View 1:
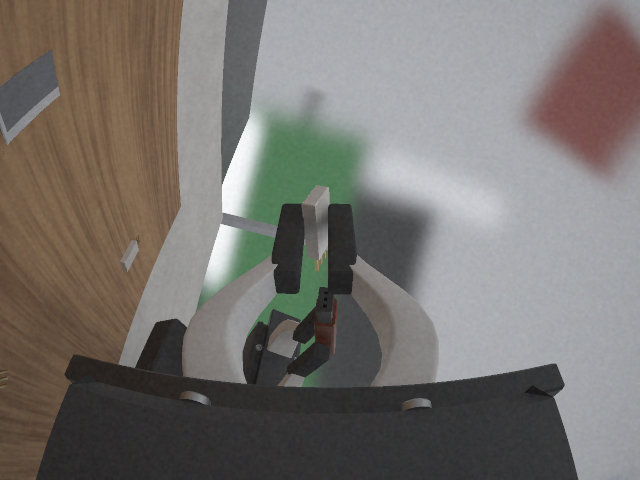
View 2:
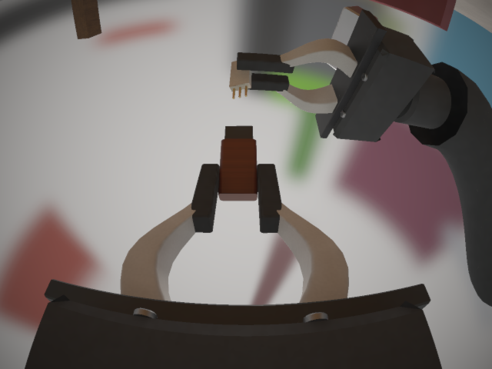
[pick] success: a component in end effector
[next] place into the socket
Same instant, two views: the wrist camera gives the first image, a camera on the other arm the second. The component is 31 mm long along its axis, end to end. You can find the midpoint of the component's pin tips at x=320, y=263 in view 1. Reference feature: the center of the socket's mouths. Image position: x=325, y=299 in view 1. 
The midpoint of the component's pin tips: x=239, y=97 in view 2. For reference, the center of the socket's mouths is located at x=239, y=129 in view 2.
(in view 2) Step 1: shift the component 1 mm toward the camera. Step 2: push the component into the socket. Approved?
No. That move goes the wrong way. Turn the component 17 deg counterclockwise, as seen from its tail end. Move the component 1 mm away from the camera. Then push it straight in.
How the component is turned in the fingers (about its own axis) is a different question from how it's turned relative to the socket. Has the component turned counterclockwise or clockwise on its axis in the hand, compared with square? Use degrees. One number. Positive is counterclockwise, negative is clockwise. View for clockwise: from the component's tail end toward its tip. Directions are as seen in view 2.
-21
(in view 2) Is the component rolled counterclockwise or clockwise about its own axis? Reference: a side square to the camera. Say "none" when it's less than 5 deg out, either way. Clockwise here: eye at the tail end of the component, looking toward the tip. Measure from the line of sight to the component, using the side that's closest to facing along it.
clockwise
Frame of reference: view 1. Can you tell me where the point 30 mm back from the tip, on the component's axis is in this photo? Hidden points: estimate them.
x=315, y=196
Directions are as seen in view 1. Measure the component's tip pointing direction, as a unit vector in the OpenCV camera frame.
[0.05, 0.75, 0.66]
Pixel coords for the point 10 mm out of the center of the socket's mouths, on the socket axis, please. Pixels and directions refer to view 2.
x=239, y=114
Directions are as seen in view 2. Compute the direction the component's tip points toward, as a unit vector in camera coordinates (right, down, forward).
[-0.02, 0.93, -0.38]
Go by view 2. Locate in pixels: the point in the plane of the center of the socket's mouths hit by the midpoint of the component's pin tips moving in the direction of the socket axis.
x=239, y=128
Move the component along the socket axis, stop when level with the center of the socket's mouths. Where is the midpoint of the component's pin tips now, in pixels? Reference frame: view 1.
x=322, y=298
